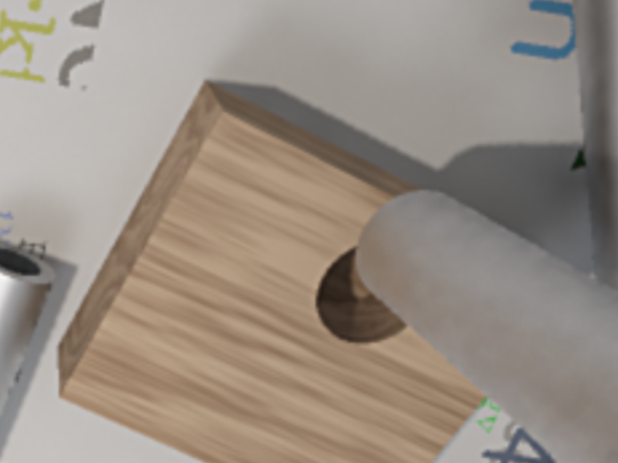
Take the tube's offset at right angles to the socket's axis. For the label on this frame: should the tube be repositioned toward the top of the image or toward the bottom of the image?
Bottom
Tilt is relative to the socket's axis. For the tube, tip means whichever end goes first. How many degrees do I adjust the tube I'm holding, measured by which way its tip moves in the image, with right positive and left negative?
3.8°
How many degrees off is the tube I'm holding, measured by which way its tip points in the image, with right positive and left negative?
-3.8°
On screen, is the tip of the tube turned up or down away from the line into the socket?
down
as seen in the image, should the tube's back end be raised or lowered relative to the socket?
it should be lowered.
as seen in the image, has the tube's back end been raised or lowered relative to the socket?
it's been raised.
